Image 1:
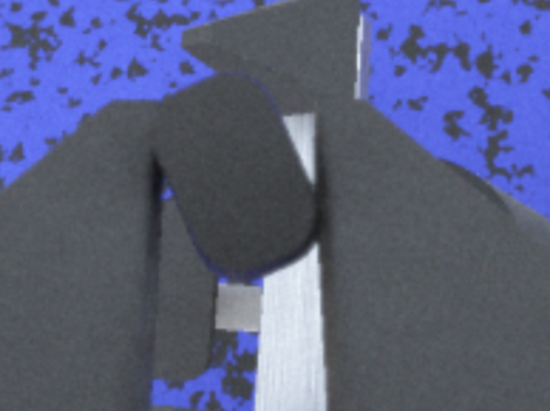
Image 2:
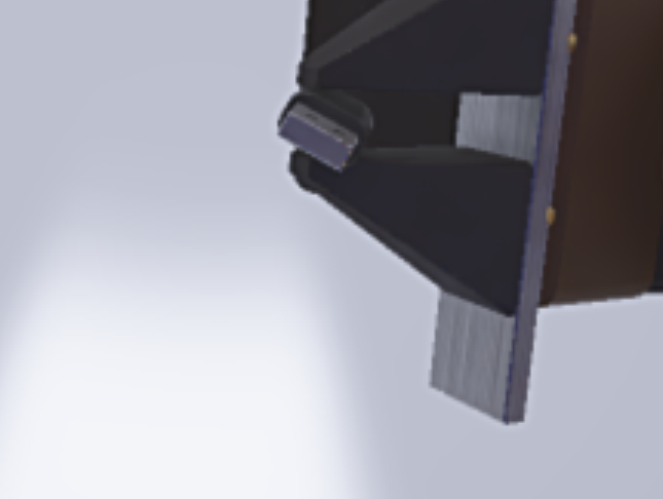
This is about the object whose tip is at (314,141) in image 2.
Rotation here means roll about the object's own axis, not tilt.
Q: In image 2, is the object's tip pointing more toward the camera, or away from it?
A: Toward

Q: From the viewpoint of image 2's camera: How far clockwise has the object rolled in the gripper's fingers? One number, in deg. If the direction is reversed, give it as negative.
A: 24

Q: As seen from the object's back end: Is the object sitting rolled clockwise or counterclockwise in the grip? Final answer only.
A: Counterclockwise
